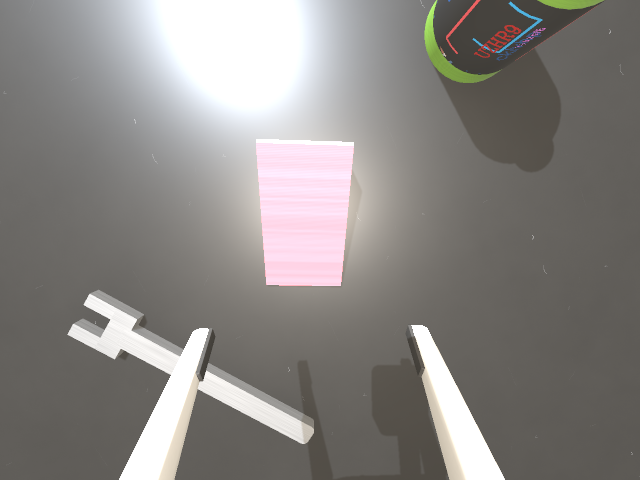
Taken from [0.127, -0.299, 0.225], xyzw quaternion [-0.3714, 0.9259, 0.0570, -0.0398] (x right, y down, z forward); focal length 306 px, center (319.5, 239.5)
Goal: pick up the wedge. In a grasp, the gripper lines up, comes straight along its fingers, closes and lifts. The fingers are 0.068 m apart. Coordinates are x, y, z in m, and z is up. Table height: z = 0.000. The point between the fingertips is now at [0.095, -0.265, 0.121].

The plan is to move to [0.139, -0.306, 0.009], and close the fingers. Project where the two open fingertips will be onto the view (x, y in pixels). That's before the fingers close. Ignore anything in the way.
[255, 178] and [354, 178]

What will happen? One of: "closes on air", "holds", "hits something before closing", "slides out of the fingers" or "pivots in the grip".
holds

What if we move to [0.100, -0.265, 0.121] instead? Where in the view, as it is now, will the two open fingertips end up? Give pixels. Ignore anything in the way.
[203, 323] and [397, 319]

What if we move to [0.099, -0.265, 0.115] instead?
[213, 317] and [394, 315]
